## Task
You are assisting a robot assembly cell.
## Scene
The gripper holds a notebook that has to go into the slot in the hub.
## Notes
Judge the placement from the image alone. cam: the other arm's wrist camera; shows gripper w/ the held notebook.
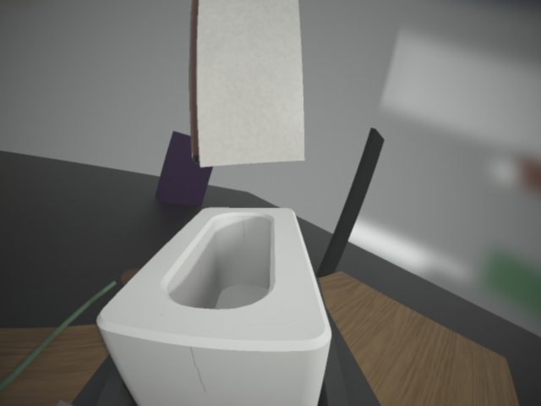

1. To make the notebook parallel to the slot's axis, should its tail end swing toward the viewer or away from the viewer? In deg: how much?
Away, 1 degree

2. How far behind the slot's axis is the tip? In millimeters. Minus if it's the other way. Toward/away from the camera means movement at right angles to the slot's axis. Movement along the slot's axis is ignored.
-6

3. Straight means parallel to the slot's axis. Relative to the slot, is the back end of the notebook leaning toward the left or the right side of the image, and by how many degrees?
Toward the left side, 2 degrees

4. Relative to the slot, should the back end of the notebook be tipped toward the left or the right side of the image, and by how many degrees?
Toward the right side, 2 degrees

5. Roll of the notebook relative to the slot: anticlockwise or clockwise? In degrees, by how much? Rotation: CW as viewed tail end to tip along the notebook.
Anticlockwise, 18 degrees

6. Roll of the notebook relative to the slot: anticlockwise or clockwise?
Anticlockwise

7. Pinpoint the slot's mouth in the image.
(232, 241)

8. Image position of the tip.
(225, 154)

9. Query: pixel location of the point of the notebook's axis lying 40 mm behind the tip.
(223, 22)

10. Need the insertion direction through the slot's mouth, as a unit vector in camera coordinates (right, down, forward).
[0.00, 0.97, 0.23]

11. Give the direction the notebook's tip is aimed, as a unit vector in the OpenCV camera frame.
[0.03, 0.97, 0.26]

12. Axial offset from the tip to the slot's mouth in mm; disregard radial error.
28 mm

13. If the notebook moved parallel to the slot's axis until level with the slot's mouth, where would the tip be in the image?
(229, 247)
